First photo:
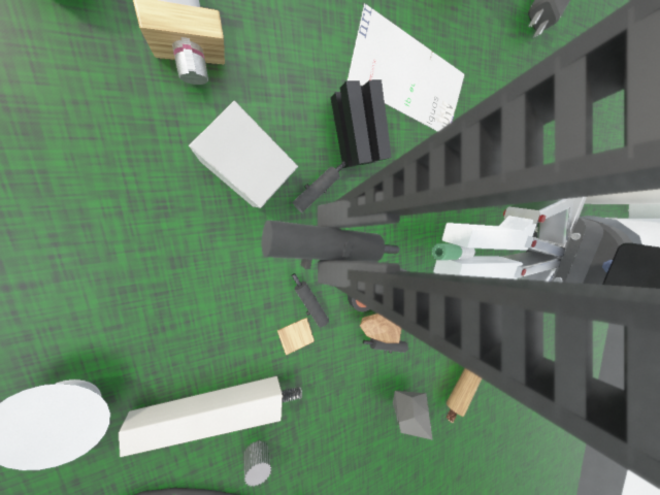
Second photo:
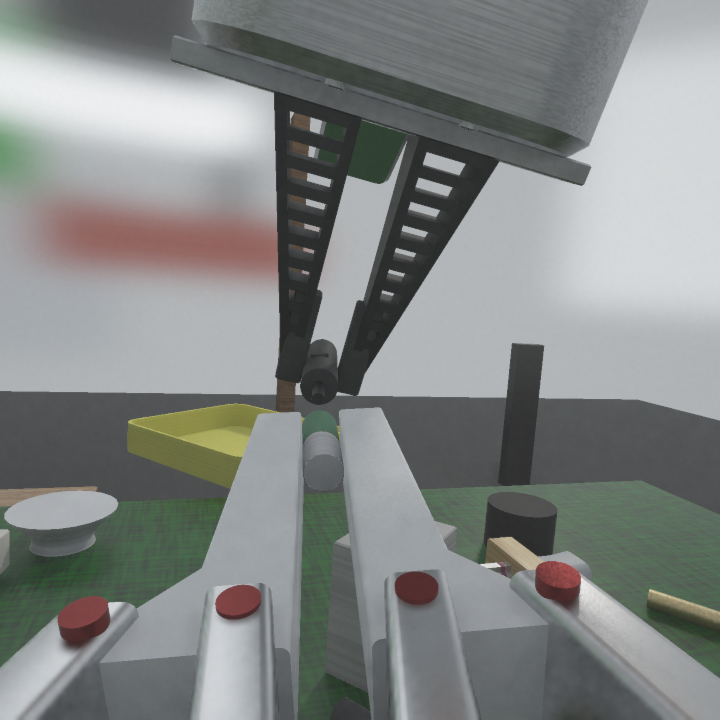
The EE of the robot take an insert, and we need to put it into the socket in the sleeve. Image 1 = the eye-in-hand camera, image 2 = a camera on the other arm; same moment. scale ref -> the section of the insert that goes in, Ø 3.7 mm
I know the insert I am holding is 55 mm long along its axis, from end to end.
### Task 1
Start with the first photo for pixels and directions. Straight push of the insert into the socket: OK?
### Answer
No. Tilt the insert's tail end 3.7° toward the bottom of the picture, pivoting on its tip. Shift the insert 1 mm toward the bottom of the picture and 2 mm toward the viewer. Then slide it straight in.
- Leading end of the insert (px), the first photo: (396, 249)
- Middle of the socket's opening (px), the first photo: (438, 252)
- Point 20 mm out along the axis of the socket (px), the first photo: (409, 252)
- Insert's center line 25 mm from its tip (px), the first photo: (347, 245)
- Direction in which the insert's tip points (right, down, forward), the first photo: [0.85, 0.06, 0.53]
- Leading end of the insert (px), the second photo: (318, 398)
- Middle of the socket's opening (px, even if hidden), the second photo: (319, 426)
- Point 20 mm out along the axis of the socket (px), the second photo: (316, 398)
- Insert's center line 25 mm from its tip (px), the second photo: (320, 375)
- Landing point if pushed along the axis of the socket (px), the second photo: (322, 434)
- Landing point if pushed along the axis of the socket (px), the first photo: (435, 249)
